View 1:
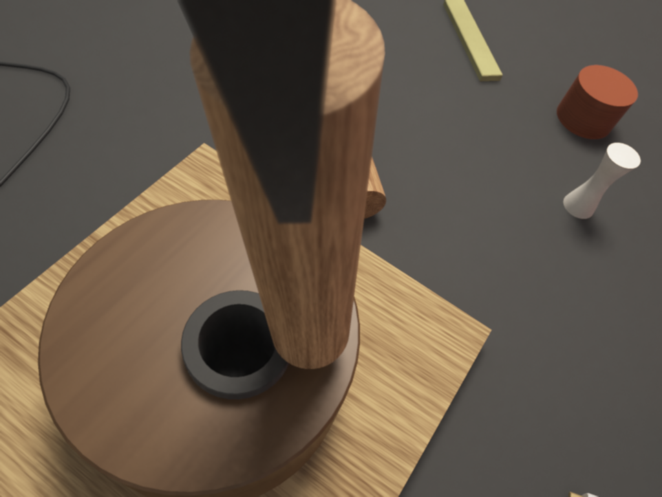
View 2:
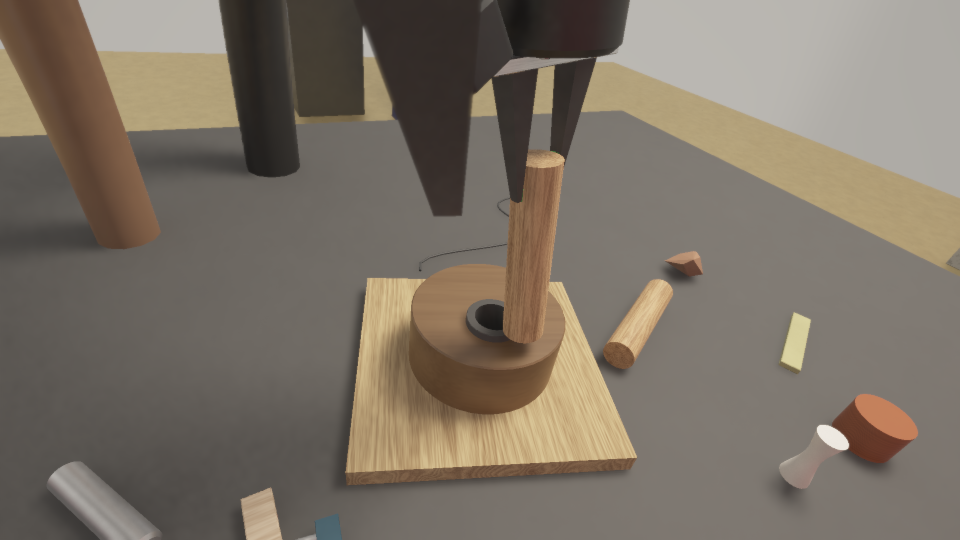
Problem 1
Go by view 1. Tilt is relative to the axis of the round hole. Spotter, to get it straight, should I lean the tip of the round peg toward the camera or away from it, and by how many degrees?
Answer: Toward the camera, 3°

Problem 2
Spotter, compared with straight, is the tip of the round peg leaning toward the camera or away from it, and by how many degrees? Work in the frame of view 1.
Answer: Away from the camera, 3°

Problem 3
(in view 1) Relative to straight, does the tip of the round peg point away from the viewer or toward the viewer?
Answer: away

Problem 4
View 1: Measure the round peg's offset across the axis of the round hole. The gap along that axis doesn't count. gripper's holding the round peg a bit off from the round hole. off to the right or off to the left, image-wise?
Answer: to the right

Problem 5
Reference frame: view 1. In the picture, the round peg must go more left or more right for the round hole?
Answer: More left

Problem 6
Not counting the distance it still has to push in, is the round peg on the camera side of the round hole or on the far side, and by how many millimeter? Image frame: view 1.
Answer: On the far side, 1 mm.

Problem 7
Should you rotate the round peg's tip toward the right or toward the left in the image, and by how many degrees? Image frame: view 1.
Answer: Toward the left, 6°

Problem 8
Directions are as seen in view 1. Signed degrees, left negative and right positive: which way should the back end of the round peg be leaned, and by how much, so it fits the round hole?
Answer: +6°
